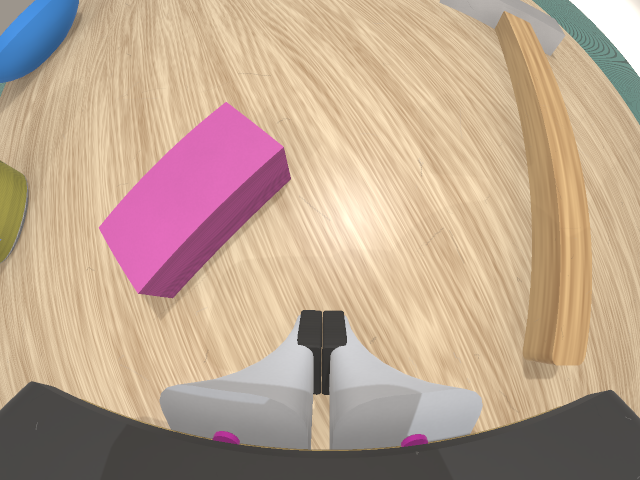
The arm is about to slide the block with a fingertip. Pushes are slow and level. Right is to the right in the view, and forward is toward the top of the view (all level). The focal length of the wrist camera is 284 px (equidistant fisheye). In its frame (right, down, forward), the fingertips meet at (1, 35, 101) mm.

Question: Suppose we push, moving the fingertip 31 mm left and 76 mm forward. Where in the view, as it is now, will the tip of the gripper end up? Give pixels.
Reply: (252, 153)

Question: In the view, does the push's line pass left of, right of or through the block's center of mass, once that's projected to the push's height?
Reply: Right of it

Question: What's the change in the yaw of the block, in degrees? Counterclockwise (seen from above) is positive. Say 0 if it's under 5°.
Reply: 36
